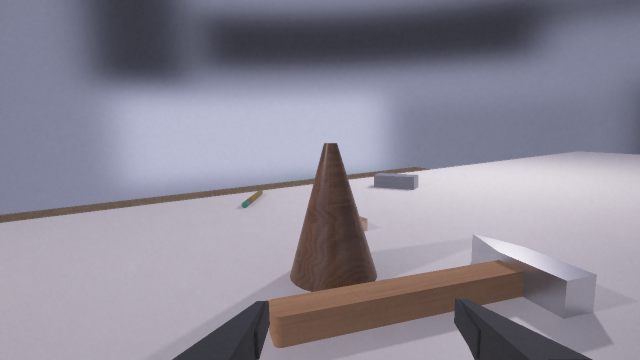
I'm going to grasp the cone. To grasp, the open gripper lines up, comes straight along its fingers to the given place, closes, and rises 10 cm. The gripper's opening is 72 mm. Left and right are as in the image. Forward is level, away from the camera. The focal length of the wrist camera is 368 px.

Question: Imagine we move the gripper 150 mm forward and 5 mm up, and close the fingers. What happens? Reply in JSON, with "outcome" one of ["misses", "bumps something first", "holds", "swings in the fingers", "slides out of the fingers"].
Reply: {"outcome": "holds"}

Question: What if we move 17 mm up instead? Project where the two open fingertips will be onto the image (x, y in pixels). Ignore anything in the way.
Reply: (267, 270) and (455, 268)

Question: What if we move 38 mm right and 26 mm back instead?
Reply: (376, 349) and (604, 348)
